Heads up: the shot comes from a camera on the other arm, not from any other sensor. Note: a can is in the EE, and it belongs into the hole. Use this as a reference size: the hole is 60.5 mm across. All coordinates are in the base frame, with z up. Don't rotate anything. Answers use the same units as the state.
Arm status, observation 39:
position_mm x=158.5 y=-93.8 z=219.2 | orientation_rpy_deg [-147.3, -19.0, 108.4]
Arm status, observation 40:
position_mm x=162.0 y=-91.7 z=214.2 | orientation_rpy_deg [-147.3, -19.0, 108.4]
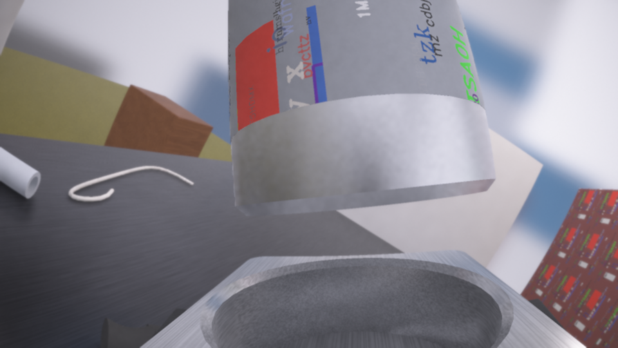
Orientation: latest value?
[-147.3, -19.0, 108.4]

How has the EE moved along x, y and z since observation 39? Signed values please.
x=3.5 y=2.1 z=-5.0

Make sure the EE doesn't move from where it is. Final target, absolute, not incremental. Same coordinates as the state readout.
x=162.0 y=-91.7 z=214.2
